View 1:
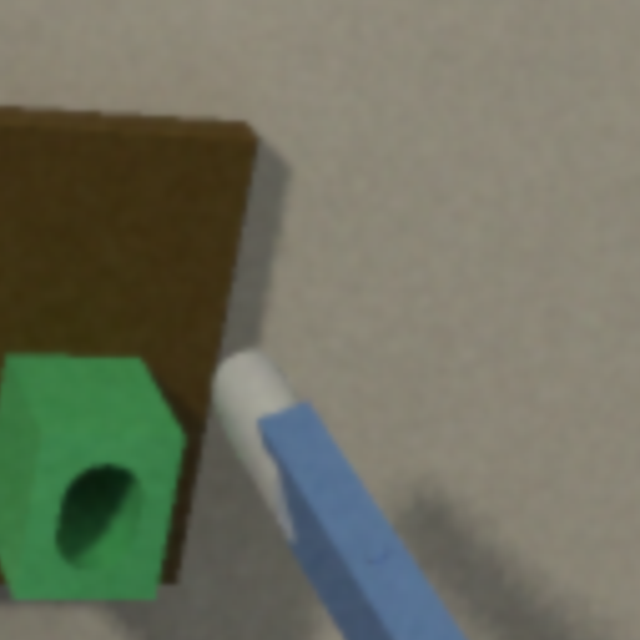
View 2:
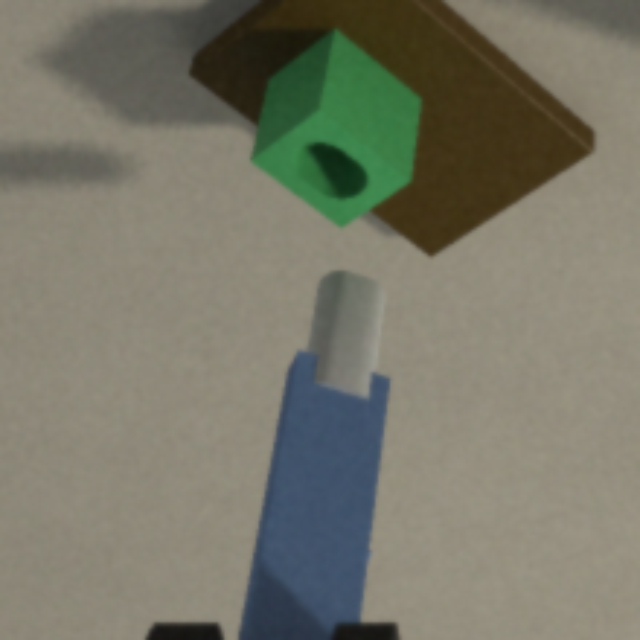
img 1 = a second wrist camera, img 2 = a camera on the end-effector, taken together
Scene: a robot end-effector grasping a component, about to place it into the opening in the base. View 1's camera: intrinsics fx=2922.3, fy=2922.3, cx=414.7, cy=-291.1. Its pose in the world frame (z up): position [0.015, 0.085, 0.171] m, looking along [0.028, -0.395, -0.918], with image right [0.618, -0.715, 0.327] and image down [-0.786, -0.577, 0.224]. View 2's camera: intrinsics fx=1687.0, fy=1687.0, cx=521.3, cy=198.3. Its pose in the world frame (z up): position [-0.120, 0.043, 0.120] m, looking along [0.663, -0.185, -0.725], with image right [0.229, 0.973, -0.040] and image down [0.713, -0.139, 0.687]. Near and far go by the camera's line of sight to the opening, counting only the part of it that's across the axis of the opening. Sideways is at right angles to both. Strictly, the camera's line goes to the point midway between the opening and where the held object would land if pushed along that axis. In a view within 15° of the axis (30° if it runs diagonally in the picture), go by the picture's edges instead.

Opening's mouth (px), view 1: (99, 517)
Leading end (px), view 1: (249, 395)
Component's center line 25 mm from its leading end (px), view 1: (382, 607)
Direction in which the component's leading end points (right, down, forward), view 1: [-0.33, -0.22, 0.92]
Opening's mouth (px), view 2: (330, 171)
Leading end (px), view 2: (352, 289)
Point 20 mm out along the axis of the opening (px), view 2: (299, 346)
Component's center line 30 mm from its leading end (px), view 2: (308, 574)
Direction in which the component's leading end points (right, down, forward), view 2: [0.04, -0.69, 0.73]
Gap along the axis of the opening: 3 mm
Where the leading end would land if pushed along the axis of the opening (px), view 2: (355, 266)
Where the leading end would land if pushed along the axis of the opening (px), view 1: (236, 374)
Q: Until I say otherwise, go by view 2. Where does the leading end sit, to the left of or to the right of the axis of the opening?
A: Right
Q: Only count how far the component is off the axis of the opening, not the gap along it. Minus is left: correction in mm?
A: -4 mm
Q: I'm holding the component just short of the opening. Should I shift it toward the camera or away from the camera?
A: I should shift it toward the camera.
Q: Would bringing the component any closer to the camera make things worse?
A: No
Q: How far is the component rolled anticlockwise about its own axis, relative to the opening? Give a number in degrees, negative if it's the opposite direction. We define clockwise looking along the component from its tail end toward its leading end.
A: 23
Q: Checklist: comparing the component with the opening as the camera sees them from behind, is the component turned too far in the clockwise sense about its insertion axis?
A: No
